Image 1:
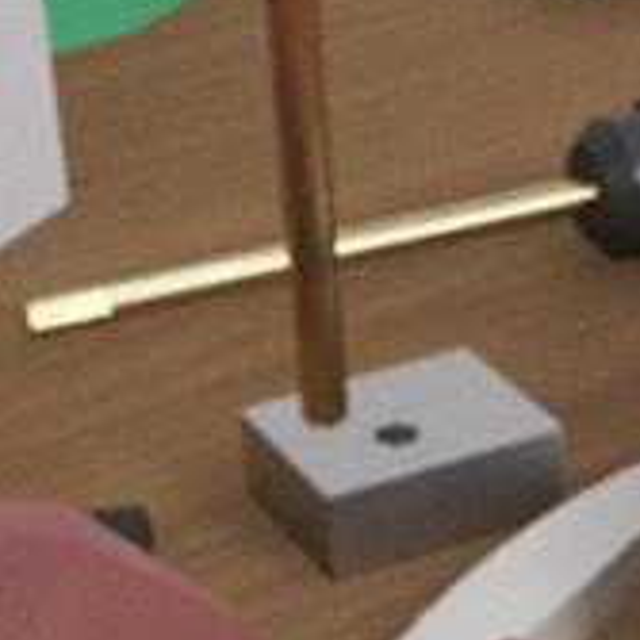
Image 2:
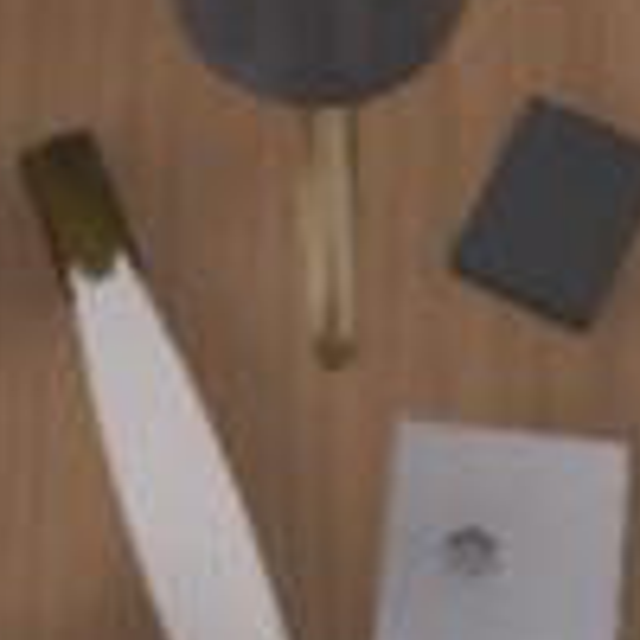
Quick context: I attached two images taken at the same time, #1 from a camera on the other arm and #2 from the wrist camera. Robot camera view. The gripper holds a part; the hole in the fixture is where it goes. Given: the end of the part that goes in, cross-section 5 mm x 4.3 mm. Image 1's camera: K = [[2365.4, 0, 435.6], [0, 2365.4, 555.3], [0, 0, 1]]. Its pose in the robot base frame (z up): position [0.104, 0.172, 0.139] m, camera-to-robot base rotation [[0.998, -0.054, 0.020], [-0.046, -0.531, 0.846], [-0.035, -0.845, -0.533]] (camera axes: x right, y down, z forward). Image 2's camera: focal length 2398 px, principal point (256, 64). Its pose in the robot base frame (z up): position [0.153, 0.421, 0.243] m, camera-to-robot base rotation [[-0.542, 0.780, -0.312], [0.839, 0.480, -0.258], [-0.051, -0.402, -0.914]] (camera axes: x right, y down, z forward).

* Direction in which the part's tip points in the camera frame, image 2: [0.04, 0.41, 0.91]

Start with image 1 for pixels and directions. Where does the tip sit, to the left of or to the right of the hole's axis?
Left

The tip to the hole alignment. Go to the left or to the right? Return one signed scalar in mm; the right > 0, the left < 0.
7

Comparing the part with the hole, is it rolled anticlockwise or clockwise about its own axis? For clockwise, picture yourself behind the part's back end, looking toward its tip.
Anticlockwise

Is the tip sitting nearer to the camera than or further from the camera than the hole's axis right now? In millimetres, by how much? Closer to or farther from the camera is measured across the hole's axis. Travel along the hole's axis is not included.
20 mm nearer
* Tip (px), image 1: (325, 419)
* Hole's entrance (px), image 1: (396, 434)
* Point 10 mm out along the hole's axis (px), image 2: (474, 531)
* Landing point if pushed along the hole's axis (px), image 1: (333, 531)
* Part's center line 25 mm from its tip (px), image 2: (331, 261)
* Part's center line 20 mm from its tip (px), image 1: (310, 236)
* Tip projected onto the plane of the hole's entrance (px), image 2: (337, 388)
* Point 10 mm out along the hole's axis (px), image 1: (392, 354)
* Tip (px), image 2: (335, 349)
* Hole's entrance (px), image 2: (470, 554)
